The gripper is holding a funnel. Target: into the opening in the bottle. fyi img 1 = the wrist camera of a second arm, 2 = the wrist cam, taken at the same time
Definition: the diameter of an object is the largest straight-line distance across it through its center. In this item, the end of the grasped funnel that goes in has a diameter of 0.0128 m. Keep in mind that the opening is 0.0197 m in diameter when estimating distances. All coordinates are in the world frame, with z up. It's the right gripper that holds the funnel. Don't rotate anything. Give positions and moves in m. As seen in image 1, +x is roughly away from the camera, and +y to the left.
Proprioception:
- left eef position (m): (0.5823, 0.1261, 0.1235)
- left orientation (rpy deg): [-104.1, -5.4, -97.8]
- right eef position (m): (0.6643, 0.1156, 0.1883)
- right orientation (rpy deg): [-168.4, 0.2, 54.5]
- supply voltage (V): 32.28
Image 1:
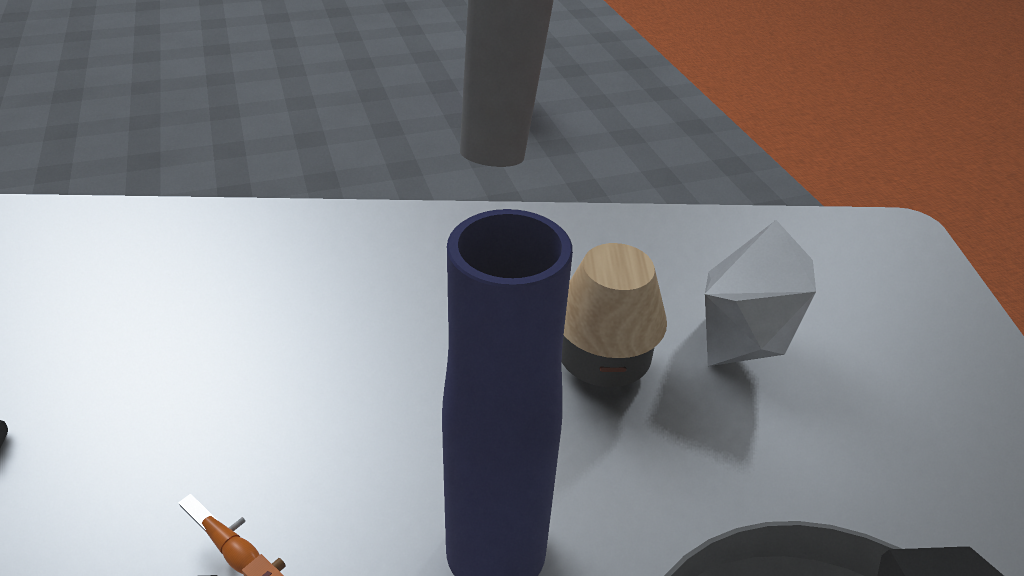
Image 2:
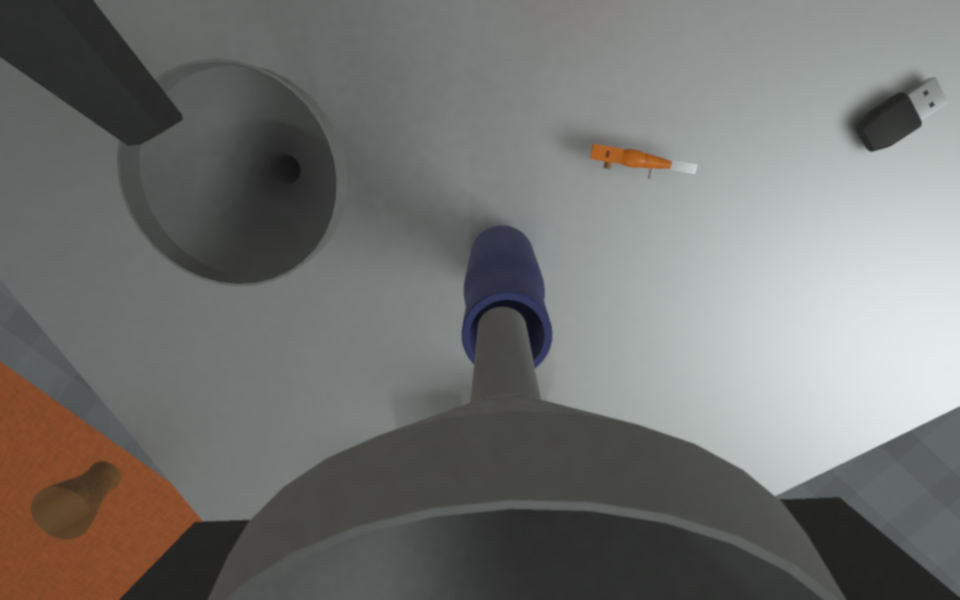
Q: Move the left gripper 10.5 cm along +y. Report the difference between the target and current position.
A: (0.0000, 0.1050, 0.0000)
